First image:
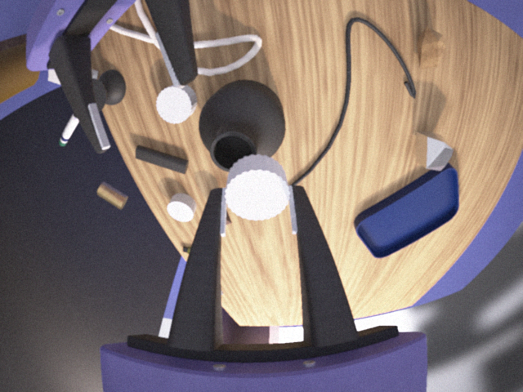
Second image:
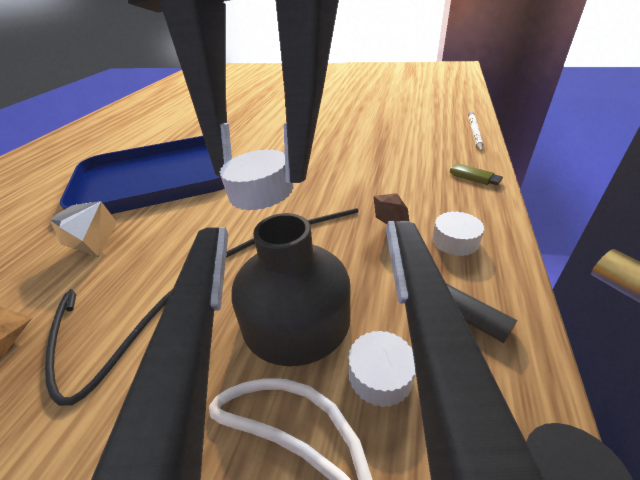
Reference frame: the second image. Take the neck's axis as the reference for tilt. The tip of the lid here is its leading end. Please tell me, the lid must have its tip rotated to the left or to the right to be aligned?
To the left.
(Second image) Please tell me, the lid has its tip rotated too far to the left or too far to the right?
Too far to the right.
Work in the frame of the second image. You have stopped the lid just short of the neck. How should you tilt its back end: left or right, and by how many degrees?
Right, 4.5°
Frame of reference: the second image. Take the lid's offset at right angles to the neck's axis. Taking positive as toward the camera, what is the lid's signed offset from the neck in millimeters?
-19 mm
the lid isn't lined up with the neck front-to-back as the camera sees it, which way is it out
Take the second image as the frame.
back, away from the camera
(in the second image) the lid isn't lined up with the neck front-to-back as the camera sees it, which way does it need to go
forward, toward the camera
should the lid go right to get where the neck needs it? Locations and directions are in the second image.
yes
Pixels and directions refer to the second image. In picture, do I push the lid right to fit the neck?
Yes
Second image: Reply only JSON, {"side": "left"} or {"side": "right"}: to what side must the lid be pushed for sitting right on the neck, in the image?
{"side": "right"}
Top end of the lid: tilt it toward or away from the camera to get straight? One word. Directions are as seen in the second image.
toward
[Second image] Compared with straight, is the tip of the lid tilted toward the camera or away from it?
The tip is tilted 1.7° toward the camera.
